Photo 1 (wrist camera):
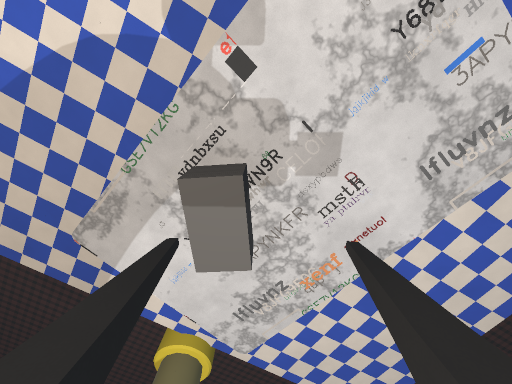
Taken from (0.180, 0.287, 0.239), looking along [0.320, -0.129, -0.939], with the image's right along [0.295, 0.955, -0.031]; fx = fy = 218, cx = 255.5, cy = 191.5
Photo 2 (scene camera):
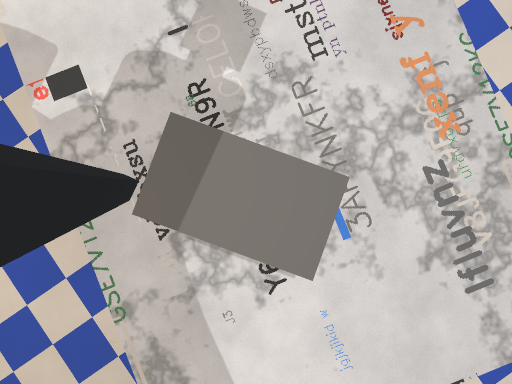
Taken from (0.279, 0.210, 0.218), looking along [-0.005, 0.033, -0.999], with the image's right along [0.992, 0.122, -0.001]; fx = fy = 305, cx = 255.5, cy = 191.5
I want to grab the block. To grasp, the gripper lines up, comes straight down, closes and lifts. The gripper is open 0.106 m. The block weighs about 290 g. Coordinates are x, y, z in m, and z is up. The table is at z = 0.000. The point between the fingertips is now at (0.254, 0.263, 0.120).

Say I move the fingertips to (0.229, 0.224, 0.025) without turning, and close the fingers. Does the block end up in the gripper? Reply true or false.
true

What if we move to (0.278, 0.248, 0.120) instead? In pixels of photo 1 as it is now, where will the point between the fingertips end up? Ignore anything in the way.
(249, 277)

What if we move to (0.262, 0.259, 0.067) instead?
(259, 217)

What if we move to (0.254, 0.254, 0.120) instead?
(247, 245)

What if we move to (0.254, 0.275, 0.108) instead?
(277, 229)

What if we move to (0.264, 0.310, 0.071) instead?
(318, 206)

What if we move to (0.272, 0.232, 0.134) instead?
(220, 290)

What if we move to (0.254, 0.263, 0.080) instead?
(261, 214)

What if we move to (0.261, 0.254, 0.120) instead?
(251, 254)
